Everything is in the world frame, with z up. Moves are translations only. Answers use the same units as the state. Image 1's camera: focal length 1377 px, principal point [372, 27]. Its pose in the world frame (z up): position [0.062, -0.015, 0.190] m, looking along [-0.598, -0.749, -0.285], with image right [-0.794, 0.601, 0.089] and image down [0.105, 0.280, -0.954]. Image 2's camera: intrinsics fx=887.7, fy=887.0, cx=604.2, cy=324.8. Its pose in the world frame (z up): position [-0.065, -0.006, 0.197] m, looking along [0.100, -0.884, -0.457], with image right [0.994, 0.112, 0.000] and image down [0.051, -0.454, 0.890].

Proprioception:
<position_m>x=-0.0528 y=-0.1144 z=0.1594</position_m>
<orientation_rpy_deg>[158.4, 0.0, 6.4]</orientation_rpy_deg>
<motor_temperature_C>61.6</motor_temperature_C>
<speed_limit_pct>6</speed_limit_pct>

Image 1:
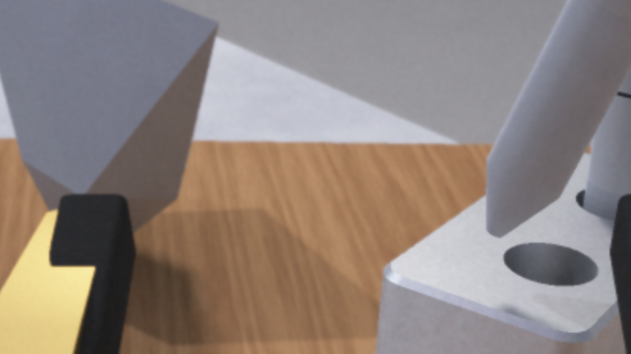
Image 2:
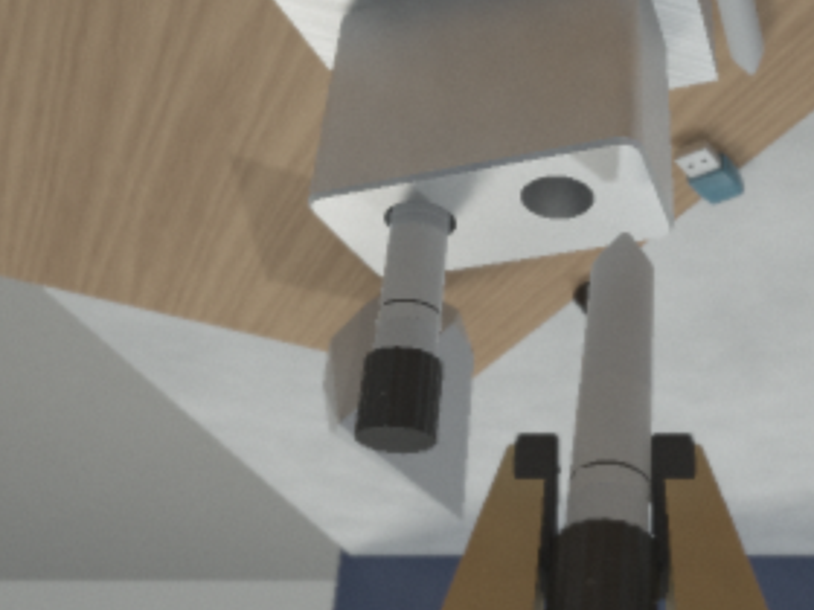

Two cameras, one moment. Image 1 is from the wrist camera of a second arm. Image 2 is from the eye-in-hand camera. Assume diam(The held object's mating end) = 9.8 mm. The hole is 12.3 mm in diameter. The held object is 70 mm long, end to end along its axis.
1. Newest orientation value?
[158.4, 0.0, 6.4]
